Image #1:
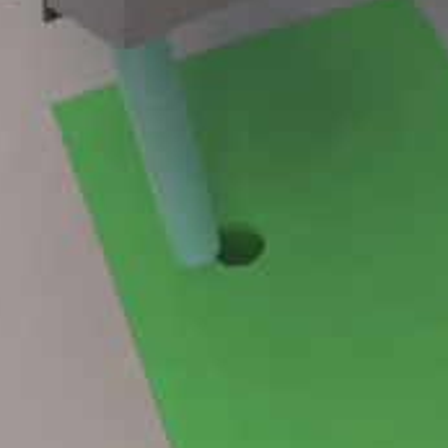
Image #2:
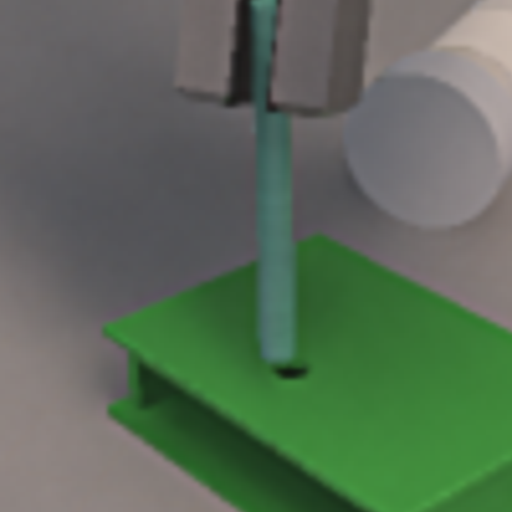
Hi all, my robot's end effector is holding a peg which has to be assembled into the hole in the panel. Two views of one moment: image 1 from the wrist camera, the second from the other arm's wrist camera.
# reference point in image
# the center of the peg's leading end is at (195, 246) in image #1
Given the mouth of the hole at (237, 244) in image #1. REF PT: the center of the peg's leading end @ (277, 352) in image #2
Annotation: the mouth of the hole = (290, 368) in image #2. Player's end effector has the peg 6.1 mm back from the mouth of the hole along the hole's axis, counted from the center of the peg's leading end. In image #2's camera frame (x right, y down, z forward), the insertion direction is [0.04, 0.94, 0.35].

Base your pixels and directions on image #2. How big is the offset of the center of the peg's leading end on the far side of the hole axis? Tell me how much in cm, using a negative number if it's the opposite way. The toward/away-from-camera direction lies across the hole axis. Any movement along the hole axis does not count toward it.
-0.52
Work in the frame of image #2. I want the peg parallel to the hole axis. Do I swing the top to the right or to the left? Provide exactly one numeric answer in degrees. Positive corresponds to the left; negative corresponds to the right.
0
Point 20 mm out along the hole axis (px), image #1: (212, 133)
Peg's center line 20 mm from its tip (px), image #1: (163, 129)
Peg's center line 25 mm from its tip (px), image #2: (274, 205)
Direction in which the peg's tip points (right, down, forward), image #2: [0.04, 0.94, 0.35]
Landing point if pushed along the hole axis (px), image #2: (278, 386)
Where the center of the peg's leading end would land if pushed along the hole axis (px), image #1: (203, 276)
